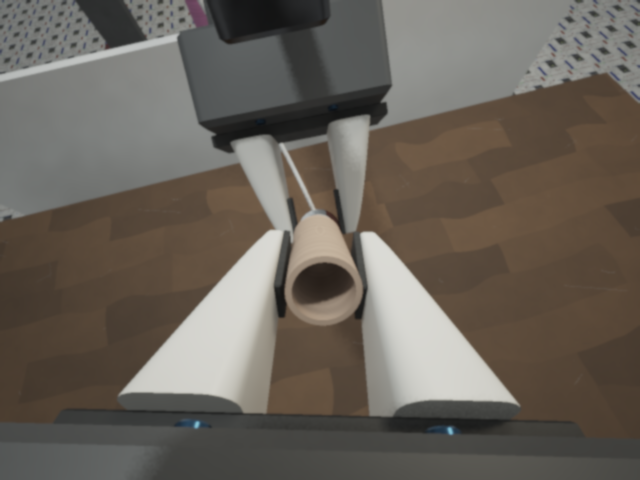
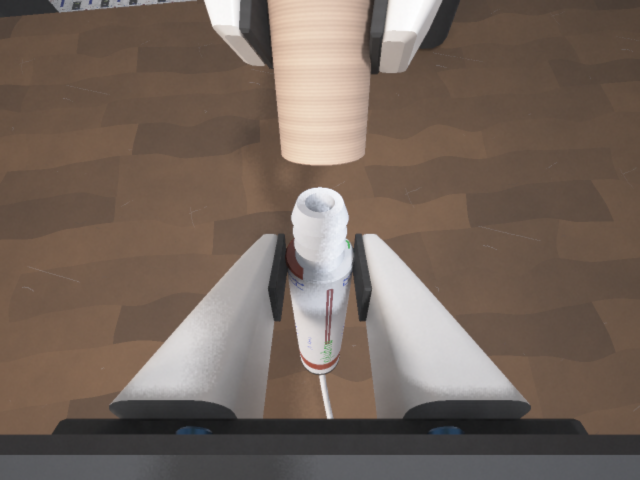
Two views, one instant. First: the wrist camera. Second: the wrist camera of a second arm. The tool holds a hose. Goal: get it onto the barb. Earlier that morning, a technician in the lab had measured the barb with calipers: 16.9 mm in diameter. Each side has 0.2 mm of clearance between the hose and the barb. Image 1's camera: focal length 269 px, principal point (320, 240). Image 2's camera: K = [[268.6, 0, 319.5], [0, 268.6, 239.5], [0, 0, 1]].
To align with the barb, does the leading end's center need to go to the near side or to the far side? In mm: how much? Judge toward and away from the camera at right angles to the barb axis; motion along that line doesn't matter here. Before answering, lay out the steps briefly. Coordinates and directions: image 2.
Leading end at (323, 153), barb at (319, 202)
Gap along the axis ≈ 13.4 mm
Pushed straight on, it lands at (322, 195)
Its miss has a component of 6.9 px to the far side
Scale that way ≈ 2.26 px/mm
Offset = 6.9 / 2.26 = 3.1 mm
=> Near side, 3.1 mm
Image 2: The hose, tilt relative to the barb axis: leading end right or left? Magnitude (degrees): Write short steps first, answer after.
Leading end at (323, 153)
20 mm back along its center line: (322, 57)
If it were straight, that would be at (324, 61)
The difference has a component of 1.8 px left
At about 4.9 px/mm, that's 1.8 / 4.9 = 0.4 mm
Its tail end leans asin(0.4 / 20) = 1° that way, so its leading end points right
=> Right, 1°
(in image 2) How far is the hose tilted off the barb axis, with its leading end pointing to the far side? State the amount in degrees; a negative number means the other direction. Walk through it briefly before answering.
If it were straight, the hose would be seen about 59° from end-on
It's seen about 75° from end-on
Its tail end leans 75 - 59 = 16° to the far side, so its leading end points to the near side
=> -16
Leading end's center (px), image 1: (317, 238)
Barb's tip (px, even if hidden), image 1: (318, 230)
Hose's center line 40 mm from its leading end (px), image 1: (322, 279)
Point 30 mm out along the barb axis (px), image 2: (319, 85)
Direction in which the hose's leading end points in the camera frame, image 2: [0.02, 0.84, 0.54]
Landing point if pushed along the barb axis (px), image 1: (317, 237)
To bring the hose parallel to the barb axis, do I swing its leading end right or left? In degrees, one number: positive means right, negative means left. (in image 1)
4
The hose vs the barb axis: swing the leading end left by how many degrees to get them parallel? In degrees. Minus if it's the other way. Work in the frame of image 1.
-4
